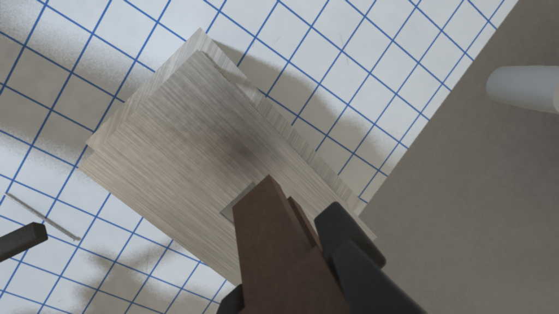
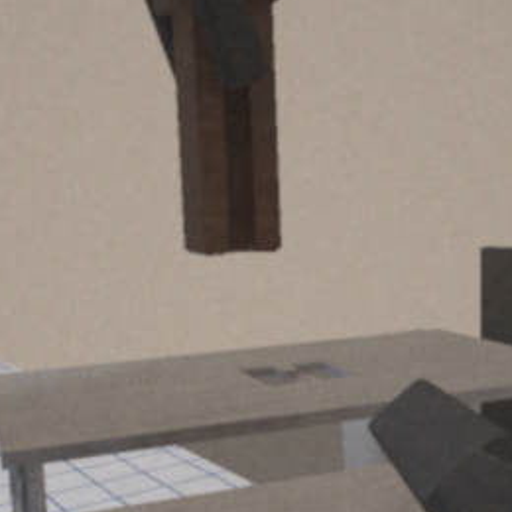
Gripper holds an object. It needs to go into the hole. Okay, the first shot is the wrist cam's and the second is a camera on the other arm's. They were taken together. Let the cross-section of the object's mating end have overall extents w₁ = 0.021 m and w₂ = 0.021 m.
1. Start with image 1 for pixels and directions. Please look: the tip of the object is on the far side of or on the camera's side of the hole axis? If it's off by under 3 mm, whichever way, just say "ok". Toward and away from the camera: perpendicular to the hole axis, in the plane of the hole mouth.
Camera's side

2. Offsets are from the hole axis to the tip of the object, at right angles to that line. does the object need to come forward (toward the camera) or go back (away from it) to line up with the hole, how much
back, 18 mm

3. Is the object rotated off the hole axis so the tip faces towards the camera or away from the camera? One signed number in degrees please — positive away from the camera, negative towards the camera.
0.0

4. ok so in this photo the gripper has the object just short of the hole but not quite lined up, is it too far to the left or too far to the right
too far to the right

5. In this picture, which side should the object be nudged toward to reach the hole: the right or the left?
It should be nudged toward the left.

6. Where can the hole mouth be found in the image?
(251,212)

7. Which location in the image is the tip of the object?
(266,205)

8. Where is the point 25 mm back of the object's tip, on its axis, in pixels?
(277,235)

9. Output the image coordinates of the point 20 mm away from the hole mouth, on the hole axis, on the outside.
(256,231)

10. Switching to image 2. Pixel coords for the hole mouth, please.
(297,371)

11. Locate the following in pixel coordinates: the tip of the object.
(231,252)

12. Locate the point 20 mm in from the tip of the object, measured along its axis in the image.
(228,177)

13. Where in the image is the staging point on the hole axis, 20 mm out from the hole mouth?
(294,296)

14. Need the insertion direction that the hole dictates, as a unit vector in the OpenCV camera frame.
[0.04, 0.99, 0.14]

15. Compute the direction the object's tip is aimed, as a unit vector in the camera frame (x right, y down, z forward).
[0.04, 0.99, 0.14]

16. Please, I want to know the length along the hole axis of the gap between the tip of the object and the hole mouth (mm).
31

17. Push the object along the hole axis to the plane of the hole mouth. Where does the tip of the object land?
(236,366)

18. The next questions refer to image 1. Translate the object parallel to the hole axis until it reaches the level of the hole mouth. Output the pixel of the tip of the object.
(257,179)
